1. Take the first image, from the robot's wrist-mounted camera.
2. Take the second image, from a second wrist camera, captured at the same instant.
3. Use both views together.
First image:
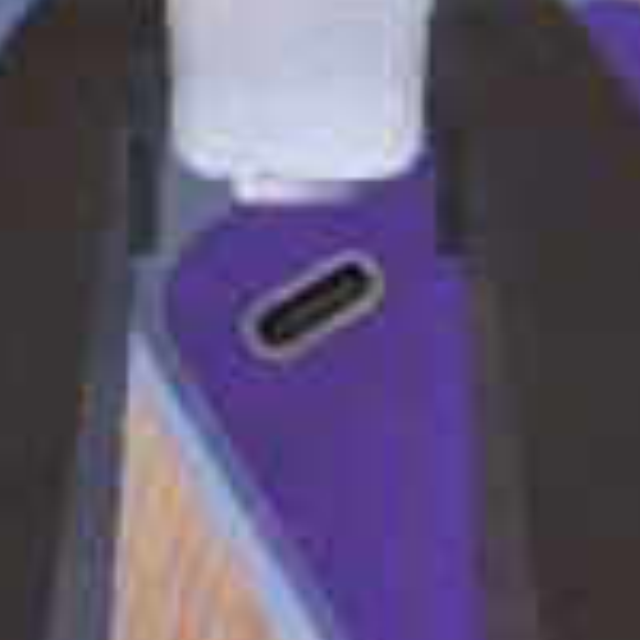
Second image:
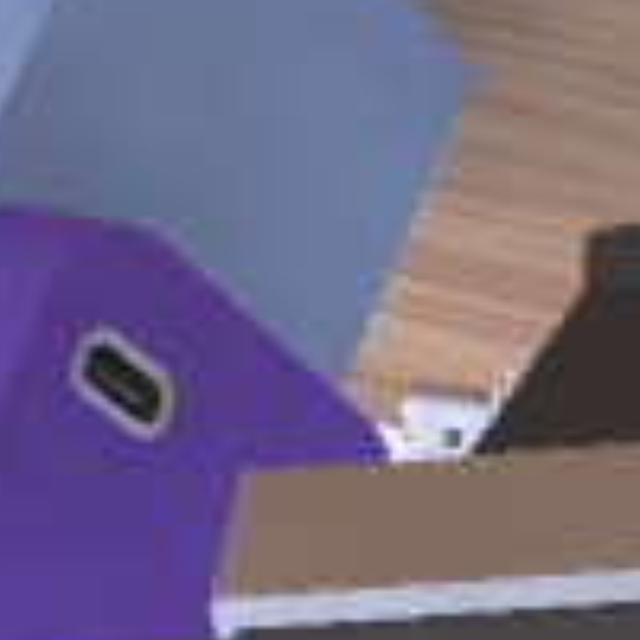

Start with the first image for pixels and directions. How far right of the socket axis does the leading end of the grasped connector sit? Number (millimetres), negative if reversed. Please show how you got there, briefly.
Tip at (297, 184), socket at (313, 305)
Gap along the axis ≈ 21.5 mm
Pushed straight in, it lands at (314, 304)
Its miss has a component of 1.5 px right
Scale that way ≈ 14.81 px/mm
Offset = 1.5 / 14.81 = 0.1 mm
Answer: 0.1

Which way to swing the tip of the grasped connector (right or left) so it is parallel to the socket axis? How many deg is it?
right, 4°

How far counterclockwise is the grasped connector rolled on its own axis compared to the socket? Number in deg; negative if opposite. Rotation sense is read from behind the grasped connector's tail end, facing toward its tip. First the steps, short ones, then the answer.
Across its tip, its midline runs from (230, 183) to (365, 184)
Matched to the socket, that would run from (239, 216) to (355, 152)
So it's rolled about 32° clockwise
Answer: -32

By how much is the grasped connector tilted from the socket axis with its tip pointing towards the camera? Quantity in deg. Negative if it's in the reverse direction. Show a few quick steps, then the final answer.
Tip at (297, 184)
10 mm back along its center line: (298, 98)
If it were straight, that would be at (288, 118)
The difference has a component of 18.8 px away from the camera
At about 16.19 px/mm, that's 18.8 / 16.19 = 1.2 mm
Its tail end leans asin(1.2 / 10) = 7° that way, so its tip points towards the camera
Answer: 7
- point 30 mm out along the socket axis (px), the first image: (288, 130)
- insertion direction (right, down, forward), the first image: [0.04, 0.54, 0.84]
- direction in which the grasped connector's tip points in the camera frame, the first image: [-0.02, 0.64, 0.77]
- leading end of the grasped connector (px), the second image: (414, 443)
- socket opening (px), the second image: (123, 383)
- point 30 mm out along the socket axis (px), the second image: (538, 468)
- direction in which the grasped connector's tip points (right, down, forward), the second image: [-0.94, -0.10, 0.33]
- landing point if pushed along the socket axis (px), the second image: (125, 384)
